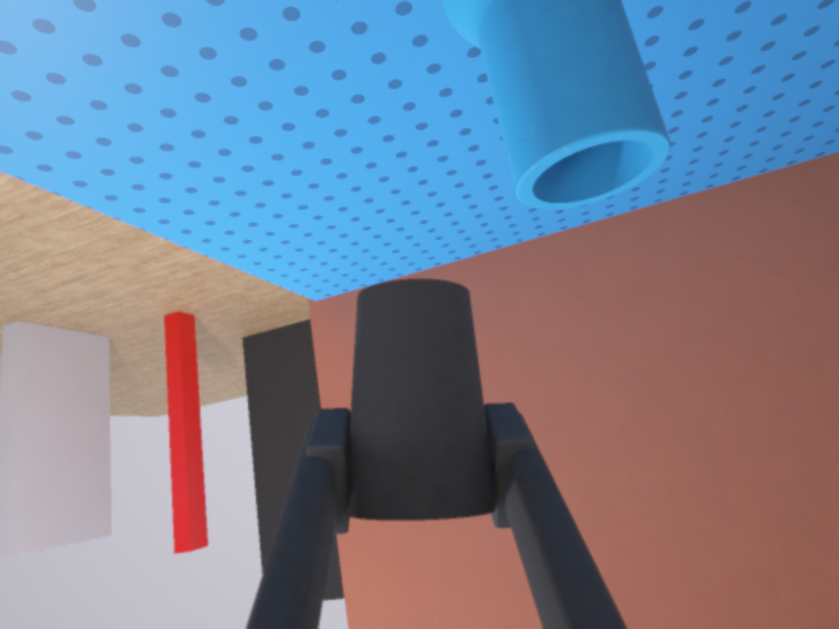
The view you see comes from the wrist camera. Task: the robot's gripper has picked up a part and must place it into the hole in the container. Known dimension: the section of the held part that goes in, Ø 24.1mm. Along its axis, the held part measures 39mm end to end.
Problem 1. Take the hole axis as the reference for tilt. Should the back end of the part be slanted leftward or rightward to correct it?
It should be slanted rightward.

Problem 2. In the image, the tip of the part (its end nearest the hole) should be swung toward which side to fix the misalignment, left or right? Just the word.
left

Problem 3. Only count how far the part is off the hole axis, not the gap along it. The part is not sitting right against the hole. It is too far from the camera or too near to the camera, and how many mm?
Too near to the camera, by 11.4 mm.

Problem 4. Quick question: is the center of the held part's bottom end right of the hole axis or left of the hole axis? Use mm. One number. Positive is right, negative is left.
-39.6

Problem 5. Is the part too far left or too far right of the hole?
left

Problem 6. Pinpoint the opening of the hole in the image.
(591, 175)

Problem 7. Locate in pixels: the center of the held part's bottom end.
(413, 296)

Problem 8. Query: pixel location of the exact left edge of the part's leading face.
(360, 301)

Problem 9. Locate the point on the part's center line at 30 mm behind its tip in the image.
(419, 457)

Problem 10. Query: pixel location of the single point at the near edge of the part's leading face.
(398, 279)

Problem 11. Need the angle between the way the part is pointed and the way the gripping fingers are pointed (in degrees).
58 deg

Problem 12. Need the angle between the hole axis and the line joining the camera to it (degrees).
66 deg

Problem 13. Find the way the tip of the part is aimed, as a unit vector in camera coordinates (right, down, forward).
[-0.03, -0.96, 0.27]

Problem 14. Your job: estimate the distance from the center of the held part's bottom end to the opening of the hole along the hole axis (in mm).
20.2 mm

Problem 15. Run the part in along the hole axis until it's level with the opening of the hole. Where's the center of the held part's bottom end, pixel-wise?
(396, 202)

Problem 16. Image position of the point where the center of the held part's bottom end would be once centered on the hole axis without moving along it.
(617, 264)
